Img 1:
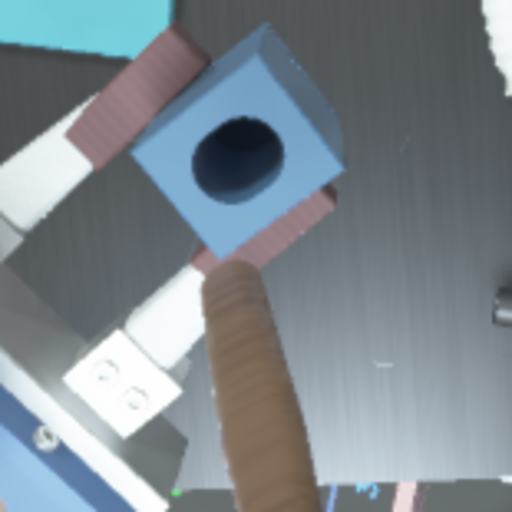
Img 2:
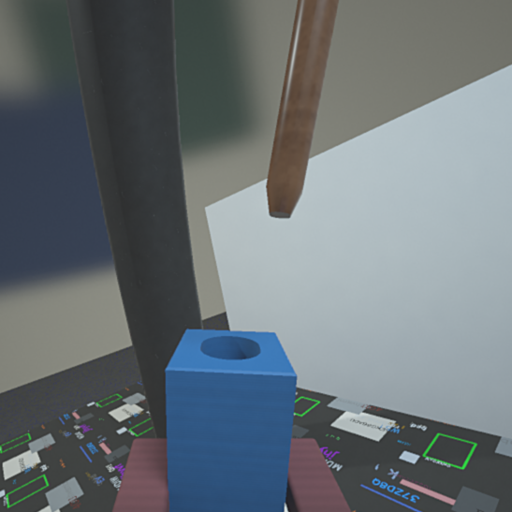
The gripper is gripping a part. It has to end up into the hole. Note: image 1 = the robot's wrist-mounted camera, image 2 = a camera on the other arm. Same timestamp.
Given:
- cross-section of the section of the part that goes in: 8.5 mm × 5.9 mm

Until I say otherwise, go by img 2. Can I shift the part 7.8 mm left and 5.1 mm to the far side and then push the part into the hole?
Not yet. Tilt the part's rear end 6.8° left and 6.0° to the near side, pivoting on its leading end. Roll it 10.3° counterclockwise, as seen from its rear end. Then make that move, and push it straight in.
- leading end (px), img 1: (227, 274)
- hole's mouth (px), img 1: (237, 161)
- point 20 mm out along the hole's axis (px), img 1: (229, 196)
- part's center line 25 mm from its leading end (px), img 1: (246, 359)
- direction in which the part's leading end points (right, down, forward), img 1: [-0.10, -0.37, 0.92]
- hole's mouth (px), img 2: (230, 346)
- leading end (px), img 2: (279, 215)
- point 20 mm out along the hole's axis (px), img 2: (233, 247)
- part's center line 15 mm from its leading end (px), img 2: (297, 117)
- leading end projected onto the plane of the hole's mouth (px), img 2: (269, 358)
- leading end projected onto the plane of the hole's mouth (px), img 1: (238, 219)
